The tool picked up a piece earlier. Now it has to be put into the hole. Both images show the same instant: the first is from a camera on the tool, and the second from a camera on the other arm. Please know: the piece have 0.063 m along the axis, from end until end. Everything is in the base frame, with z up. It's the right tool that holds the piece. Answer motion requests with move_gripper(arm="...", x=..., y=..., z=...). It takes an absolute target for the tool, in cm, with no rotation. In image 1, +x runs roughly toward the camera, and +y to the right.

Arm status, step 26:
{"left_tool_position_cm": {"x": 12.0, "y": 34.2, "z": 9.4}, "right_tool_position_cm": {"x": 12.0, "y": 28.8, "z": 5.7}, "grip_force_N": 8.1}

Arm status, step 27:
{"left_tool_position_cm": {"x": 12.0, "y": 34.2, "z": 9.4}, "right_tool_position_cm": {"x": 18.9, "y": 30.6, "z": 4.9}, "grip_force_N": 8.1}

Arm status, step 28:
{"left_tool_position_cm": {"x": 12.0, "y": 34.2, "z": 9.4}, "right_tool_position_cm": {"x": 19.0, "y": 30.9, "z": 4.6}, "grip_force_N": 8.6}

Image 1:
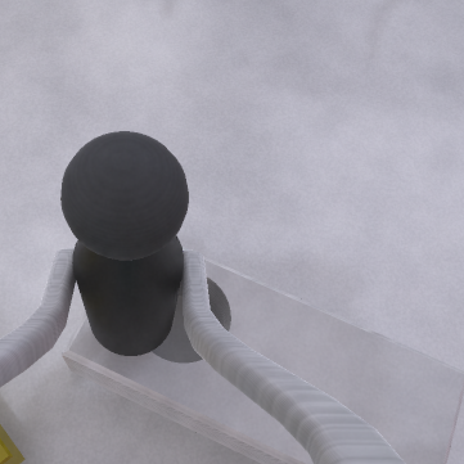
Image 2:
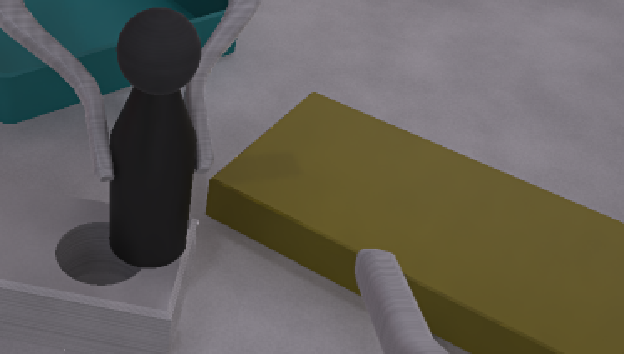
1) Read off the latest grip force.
8.6 N

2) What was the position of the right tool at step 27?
{"x": 18.9, "y": 30.6, "z": 4.9}
